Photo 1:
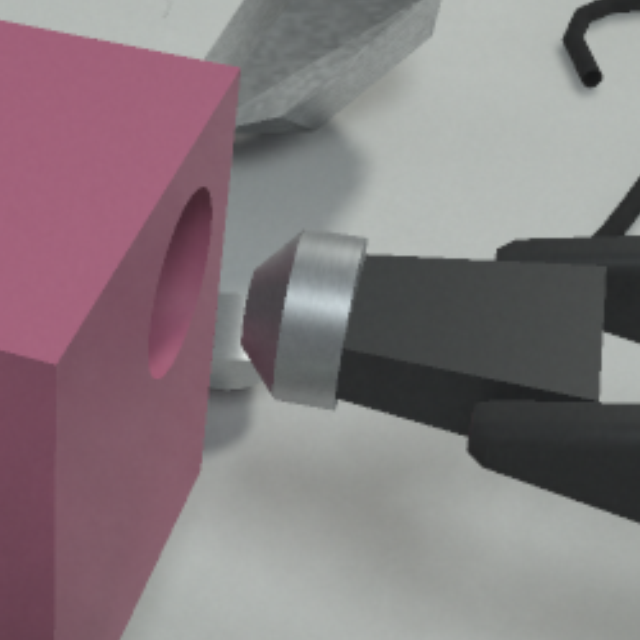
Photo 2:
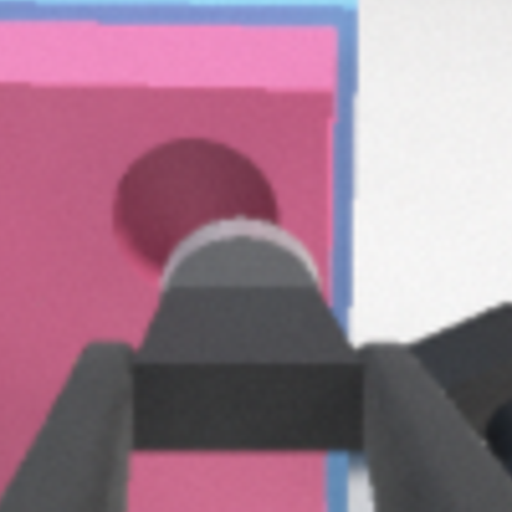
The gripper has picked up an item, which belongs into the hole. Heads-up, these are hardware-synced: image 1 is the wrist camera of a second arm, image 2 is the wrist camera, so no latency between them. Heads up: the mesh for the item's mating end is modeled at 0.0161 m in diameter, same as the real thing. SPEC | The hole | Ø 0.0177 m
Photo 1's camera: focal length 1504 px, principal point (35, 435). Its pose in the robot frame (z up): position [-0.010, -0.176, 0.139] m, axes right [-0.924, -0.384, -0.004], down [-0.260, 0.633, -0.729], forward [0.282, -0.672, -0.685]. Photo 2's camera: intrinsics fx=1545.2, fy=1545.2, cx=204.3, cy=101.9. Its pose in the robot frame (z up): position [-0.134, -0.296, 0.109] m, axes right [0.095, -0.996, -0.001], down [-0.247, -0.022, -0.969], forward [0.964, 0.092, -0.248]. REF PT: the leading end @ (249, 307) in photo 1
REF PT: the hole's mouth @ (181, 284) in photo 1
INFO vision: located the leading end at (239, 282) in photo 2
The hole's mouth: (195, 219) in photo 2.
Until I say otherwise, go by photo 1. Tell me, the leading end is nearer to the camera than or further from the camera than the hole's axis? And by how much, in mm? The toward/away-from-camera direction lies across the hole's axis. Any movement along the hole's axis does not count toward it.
further, 7.0 mm
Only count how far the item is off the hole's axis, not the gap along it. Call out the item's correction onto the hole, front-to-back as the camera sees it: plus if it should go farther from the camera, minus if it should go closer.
-7.0 mm
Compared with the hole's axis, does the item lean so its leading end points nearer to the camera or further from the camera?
nearer
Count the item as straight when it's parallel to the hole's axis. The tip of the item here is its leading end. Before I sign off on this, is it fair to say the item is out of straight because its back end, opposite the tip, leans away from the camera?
Yes
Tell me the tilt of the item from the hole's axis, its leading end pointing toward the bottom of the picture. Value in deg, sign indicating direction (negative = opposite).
4
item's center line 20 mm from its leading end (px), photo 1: (468, 344)
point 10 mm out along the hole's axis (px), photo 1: (289, 310)
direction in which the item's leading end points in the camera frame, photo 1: [-0.96, -0.18, 0.23]
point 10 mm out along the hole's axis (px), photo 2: (184, 251)
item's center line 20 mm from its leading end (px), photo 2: (244, 358)
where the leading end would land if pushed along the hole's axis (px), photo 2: (243, 264)
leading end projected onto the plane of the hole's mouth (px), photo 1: (195, 294)
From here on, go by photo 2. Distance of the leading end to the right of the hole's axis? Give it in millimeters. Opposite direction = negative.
6.1
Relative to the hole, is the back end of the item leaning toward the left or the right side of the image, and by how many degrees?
Toward the right side, 5 degrees
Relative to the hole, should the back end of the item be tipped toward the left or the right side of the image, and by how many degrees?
Toward the left side, 5 degrees
